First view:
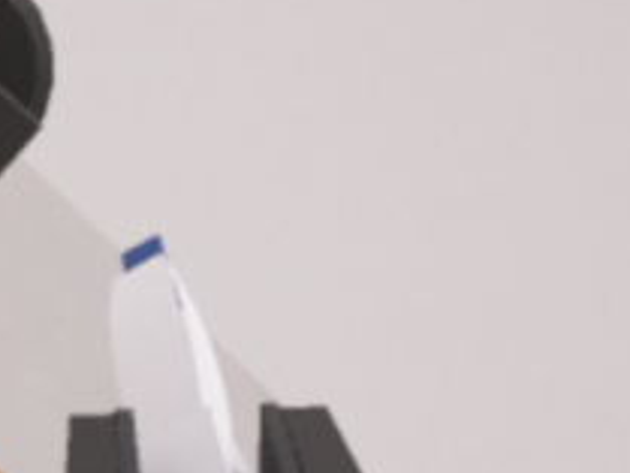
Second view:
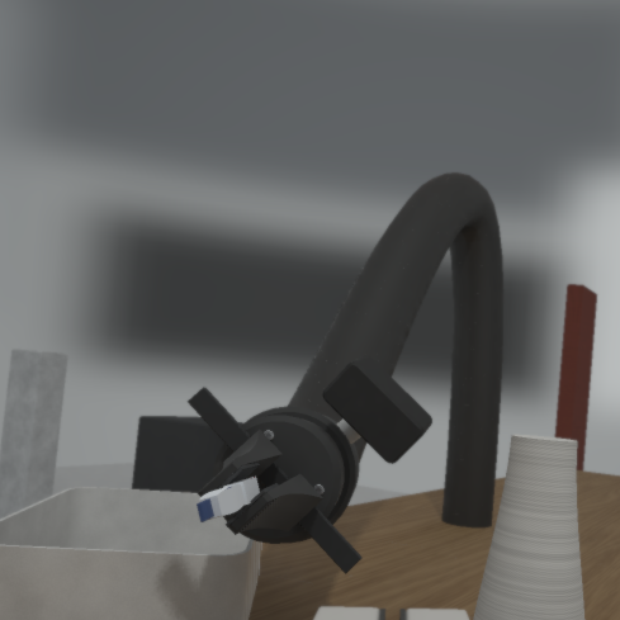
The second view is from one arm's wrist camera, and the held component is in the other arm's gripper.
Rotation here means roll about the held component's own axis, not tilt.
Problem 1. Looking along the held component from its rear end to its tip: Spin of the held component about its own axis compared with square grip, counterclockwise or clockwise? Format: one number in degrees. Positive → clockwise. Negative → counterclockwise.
-28.0
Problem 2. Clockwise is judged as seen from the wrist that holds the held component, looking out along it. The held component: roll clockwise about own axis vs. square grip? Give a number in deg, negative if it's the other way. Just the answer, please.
-28.0
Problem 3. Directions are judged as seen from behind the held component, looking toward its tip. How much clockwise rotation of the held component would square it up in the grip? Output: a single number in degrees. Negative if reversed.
28.0
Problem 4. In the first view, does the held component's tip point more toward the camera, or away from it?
away
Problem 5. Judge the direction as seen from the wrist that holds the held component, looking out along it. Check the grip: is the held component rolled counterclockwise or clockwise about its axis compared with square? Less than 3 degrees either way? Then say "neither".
counterclockwise
